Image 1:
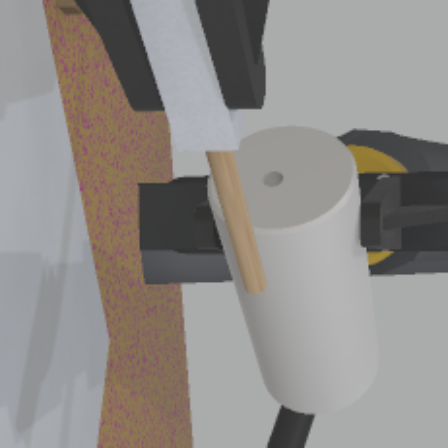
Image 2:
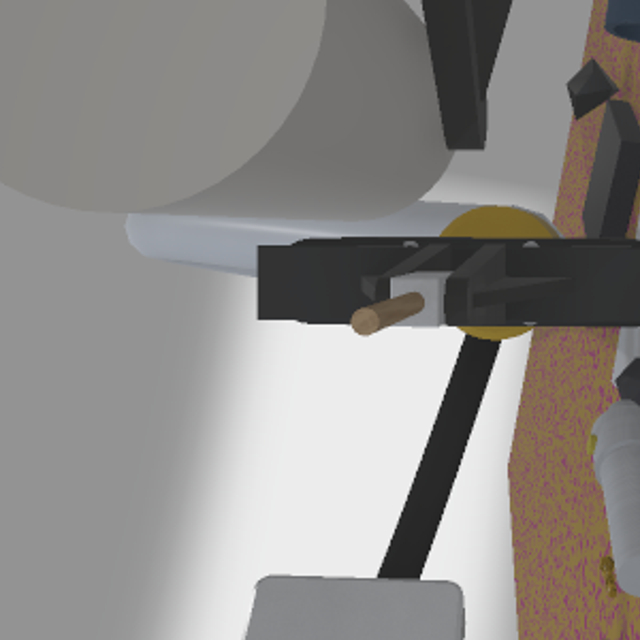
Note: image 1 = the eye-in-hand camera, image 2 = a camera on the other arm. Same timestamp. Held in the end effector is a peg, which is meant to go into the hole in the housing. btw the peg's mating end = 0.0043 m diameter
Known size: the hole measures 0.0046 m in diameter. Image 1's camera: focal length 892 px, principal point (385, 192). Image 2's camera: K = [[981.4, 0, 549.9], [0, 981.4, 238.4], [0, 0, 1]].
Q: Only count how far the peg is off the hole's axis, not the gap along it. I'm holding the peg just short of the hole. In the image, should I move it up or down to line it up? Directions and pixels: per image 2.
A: up

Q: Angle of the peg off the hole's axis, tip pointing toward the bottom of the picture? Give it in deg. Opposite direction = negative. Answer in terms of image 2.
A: 0

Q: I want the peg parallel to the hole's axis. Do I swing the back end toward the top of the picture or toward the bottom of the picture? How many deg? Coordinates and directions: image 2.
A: 0°

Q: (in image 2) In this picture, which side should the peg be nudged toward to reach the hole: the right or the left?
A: It should be nudged toward the right.

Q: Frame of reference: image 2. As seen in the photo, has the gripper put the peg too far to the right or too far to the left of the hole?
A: It has put it too far to the left.
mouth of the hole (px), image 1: (272, 179)
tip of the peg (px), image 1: (255, 285)
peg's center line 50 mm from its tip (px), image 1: (201, 85)
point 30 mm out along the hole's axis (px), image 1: (249, 71)
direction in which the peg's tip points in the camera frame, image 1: [0.06, 0.68, 0.73]
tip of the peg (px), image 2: (364, 321)
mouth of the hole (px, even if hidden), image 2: (366, 120)
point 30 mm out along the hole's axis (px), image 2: (405, 138)
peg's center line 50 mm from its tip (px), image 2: (422, 299)
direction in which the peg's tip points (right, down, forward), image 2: [-0.05, 0.01, -1.00]
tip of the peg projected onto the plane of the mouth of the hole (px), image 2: (361, 323)
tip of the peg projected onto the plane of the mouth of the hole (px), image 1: (257, 292)
